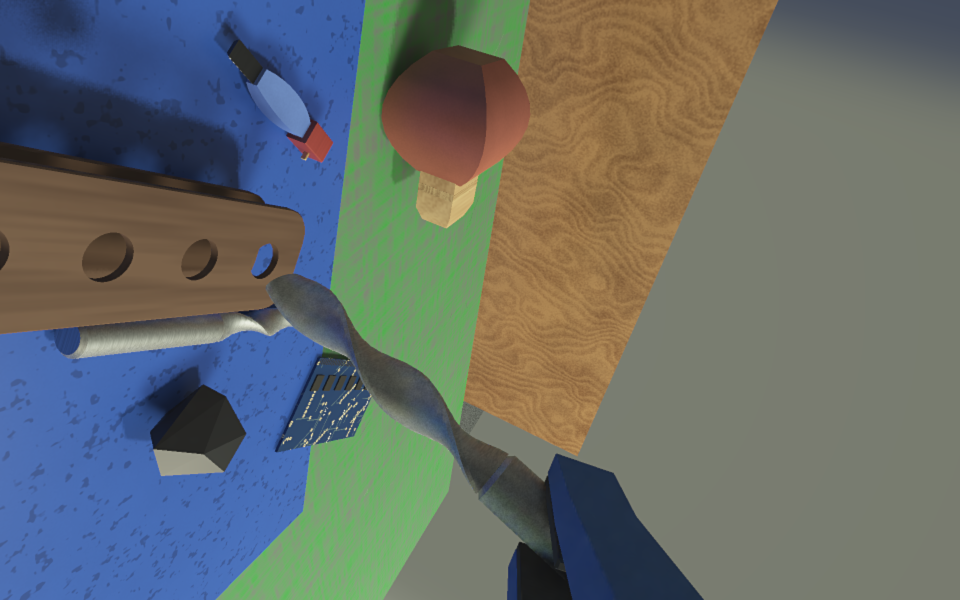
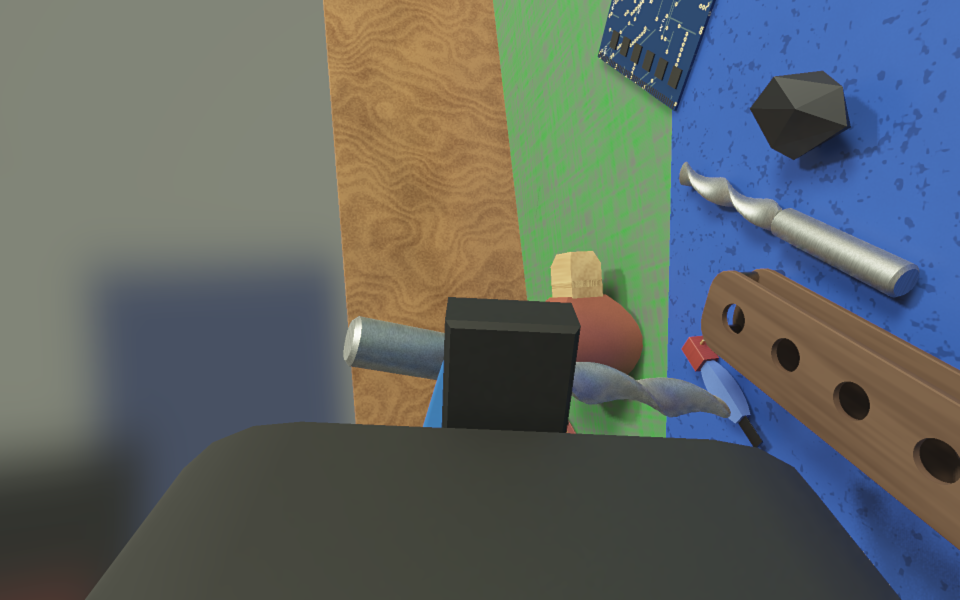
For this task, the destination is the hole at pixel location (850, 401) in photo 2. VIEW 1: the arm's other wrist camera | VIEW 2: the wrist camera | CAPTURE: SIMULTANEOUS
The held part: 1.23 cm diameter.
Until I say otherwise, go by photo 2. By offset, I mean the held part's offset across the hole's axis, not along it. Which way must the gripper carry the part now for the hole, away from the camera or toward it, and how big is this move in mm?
Toward the camera, 16.7 mm.
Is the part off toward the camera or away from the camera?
away from the camera
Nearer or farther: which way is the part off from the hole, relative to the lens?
Farther
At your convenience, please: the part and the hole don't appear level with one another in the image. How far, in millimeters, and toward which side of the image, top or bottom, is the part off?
Toward the top, 4.9 mm
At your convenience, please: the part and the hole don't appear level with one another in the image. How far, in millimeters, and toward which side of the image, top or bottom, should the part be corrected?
Toward the bottom, 4.9 mm
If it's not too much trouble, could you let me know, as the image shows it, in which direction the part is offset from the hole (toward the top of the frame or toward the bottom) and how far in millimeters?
Toward the top of the frame, 4.9 mm
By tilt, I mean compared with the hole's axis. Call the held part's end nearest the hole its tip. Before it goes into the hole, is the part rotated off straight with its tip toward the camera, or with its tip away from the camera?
It's rotated with its tip away from the camera.
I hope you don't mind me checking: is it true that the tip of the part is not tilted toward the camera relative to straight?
Yes
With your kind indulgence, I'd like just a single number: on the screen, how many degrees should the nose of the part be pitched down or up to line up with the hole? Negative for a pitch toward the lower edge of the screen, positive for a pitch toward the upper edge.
+13°
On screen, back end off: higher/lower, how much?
Higher, 13°
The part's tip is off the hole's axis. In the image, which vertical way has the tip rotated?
Down
